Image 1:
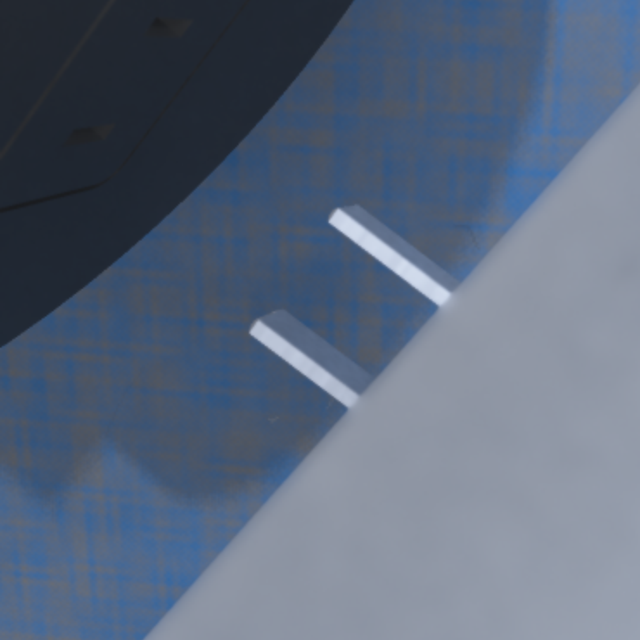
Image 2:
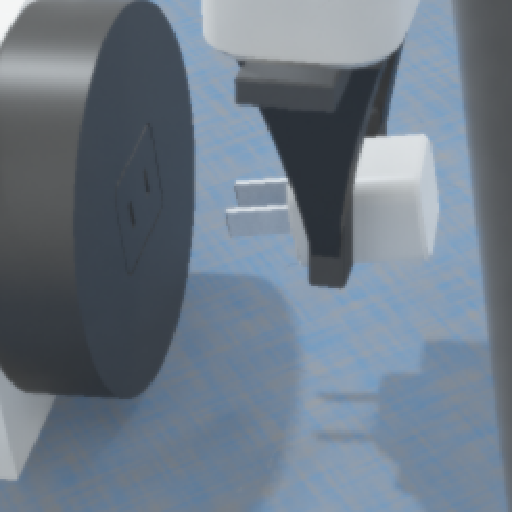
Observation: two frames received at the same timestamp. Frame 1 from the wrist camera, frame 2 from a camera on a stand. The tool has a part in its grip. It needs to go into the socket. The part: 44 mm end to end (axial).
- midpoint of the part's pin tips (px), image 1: [301, 265]
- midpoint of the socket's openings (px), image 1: [128, 82]
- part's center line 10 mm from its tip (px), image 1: [387, 329]
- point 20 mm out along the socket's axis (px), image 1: [299, 231]
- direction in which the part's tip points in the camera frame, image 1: [-0.80, -0.61, -0.02]
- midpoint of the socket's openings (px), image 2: [139, 198]
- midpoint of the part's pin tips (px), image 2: [231, 208]
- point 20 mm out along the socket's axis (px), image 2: [225, 202]
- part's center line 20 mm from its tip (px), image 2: [320, 203]
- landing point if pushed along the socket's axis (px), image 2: [136, 205]
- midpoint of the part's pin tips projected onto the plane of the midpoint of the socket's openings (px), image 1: [114, 102]

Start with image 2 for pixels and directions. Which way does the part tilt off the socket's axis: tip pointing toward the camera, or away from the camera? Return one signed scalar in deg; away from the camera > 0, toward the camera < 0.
-3

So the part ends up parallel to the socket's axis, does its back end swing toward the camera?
yes

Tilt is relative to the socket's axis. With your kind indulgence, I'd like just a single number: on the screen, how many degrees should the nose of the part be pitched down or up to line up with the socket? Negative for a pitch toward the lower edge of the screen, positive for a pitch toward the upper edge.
+6°

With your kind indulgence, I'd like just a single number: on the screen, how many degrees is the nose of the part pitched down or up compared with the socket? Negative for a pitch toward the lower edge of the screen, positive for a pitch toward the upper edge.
-6°

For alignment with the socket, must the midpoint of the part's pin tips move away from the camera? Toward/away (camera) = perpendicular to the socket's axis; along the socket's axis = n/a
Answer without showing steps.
yes

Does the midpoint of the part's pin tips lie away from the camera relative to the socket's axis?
no

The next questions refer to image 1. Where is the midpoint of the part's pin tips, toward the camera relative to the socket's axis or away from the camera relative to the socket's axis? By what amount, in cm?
0.1 cm away
